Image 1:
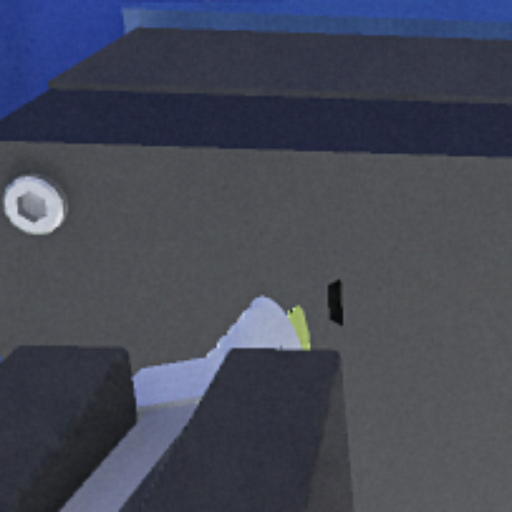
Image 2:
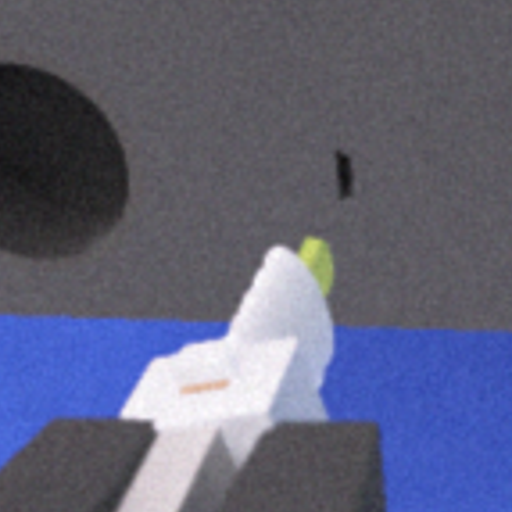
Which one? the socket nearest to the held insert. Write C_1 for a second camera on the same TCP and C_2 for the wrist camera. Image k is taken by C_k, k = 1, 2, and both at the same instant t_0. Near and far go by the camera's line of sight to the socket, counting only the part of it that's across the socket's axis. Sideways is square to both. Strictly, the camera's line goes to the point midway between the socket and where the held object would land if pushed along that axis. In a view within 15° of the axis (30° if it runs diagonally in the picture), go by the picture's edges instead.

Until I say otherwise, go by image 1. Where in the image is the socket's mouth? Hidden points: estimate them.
[335, 302]
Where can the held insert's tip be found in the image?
[303, 322]
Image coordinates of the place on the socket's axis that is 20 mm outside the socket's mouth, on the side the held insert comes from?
[291, 385]
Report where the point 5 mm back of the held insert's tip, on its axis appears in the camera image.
[291, 339]
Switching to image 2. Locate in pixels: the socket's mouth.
[344, 175]
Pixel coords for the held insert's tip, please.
[326, 249]
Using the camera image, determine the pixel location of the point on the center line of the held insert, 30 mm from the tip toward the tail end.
[236, 447]
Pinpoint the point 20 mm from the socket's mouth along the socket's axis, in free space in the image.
[294, 260]
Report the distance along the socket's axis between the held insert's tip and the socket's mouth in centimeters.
1.16 cm
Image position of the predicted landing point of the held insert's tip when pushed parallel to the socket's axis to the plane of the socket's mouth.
[353, 201]
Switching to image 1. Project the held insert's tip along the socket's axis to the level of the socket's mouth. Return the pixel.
[327, 278]
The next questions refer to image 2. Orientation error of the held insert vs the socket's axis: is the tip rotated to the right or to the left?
left
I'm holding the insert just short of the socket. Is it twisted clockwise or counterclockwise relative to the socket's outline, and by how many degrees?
Counterclockwise, 12 degrees.
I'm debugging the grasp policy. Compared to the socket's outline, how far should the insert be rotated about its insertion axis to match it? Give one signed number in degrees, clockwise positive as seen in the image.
12°
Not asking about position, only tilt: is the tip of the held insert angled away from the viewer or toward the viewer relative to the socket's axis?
toward
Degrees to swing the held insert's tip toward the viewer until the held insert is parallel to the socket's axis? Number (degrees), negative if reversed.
-4
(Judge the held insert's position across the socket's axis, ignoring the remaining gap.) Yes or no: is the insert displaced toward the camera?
No
